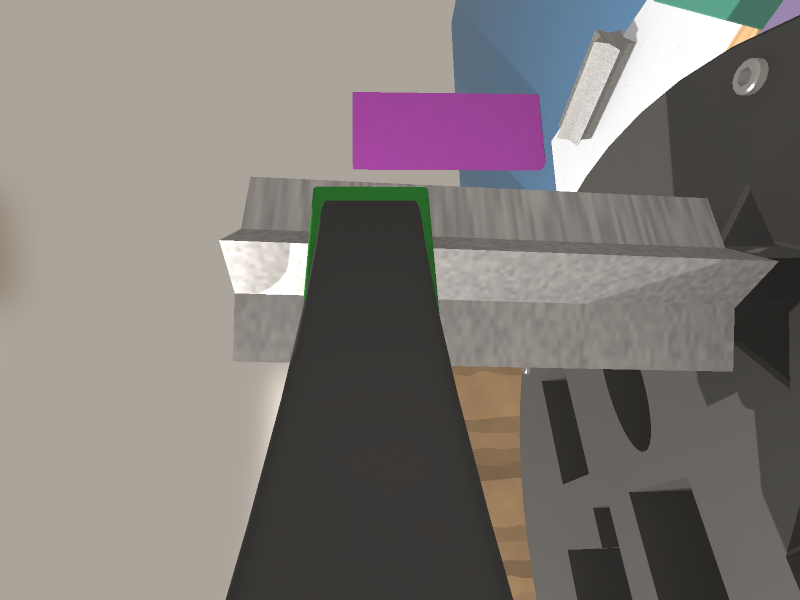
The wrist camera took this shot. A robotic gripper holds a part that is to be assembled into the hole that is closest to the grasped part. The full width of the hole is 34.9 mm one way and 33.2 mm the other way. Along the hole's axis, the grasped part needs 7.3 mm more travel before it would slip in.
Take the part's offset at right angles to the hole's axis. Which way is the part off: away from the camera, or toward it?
away

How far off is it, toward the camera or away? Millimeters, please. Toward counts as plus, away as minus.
-1 mm

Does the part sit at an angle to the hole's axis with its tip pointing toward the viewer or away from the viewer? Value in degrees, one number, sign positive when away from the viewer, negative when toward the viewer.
1

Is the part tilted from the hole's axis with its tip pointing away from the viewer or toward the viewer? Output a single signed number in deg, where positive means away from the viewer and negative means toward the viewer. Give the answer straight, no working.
1

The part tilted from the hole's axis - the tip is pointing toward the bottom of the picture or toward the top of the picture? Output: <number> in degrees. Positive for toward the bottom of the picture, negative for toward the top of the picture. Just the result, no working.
2

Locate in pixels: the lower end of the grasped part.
[698, 288]

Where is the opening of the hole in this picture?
[739, 288]

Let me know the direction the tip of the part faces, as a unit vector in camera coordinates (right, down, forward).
[1.00, 0.03, 0.07]

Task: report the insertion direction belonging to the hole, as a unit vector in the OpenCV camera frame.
[1.00, -0.01, 0.05]

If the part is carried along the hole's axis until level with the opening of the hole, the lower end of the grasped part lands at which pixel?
[734, 287]

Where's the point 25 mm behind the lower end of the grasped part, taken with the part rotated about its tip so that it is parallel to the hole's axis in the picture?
[570, 289]
